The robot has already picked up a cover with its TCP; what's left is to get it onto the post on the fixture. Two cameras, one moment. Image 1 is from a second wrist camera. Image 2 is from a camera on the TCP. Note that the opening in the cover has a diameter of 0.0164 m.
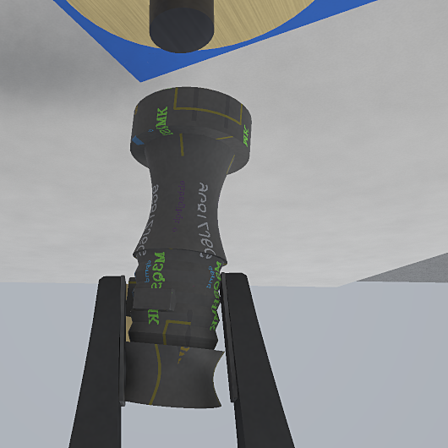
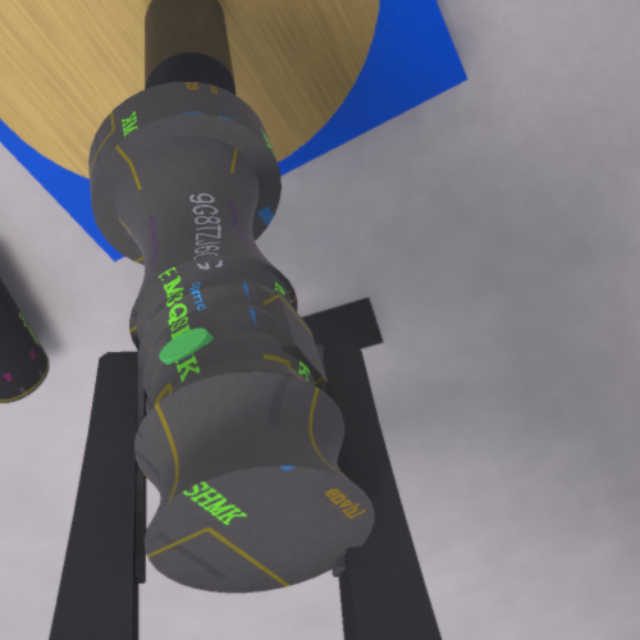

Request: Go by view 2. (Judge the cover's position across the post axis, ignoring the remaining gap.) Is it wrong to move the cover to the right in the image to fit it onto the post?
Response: No
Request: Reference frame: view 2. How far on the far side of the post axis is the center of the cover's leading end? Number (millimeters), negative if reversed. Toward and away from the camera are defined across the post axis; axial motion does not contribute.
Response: -2
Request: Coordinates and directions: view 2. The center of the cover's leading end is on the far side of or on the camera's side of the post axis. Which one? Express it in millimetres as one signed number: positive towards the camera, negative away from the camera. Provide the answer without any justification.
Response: 2
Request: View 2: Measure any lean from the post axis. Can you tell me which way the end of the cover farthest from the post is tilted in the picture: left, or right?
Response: Right
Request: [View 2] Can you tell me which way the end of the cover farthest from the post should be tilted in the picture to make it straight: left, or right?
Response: Left
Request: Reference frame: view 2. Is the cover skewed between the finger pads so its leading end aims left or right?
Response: left
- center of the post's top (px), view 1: (181, 32)
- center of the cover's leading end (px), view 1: (192, 120)
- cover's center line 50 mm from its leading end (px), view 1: (172, 343)
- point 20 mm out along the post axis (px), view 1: (182, 110)
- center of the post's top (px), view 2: (190, 95)
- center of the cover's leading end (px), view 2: (180, 163)
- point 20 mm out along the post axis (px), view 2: (195, 164)
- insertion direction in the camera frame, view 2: [-0.07, -0.72, 0.69]
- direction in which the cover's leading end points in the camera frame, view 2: [-0.16, -0.71, 0.69]
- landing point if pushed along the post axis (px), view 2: (176, 87)
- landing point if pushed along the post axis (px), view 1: (191, 36)
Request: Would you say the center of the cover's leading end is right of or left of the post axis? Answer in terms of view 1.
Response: right
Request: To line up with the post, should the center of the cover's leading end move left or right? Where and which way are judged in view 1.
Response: left
